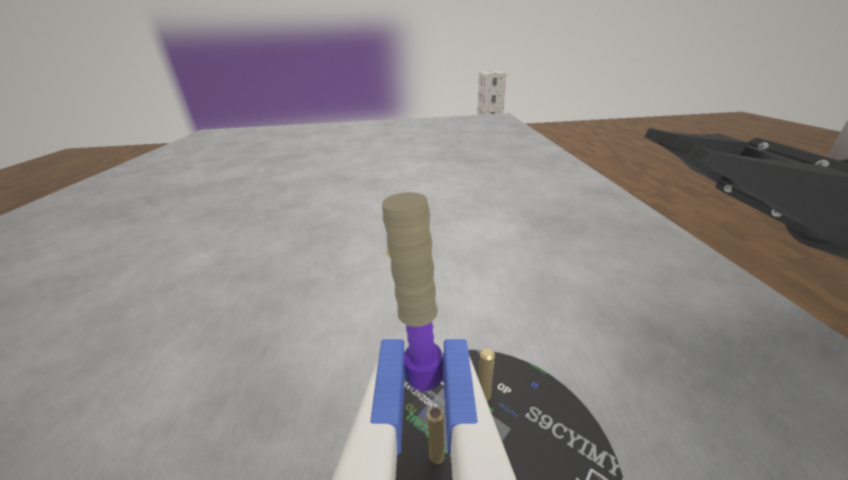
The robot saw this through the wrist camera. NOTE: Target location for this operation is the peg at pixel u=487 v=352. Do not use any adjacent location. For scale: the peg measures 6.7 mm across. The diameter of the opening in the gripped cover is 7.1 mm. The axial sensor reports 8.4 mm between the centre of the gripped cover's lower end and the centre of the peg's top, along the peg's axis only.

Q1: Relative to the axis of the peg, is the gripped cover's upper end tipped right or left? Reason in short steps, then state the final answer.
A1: Bottom at [425, 374]
50 mm back along its center line: [413, 279]
If it were straight, that would be at [419, 278]
The difference has a component of 5.2 px left
At about 2.9 px/mm, that's 5.2 / 2.9 = 1.8 mm
Its upper end leans asin(1.8 / 50) = 2° that way, so its bottom points right
Answer: Left
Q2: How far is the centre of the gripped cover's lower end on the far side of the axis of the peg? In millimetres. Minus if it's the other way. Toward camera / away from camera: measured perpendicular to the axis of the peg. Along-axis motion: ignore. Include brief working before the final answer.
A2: Bottom at [425, 374], peg at [487, 352]
Gap along the axis ≈ 8.4 mm
Pushed straight on, it lands at [425, 387]
Its miss has a component of 38.6 px toward the camera
Scale that way ≈ 1.85 px/mm
Offset = 38.6 / 1.85 = 20.9 mm
Answer: -20.9
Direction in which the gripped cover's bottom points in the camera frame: [0.08, 0.86, 0.51]
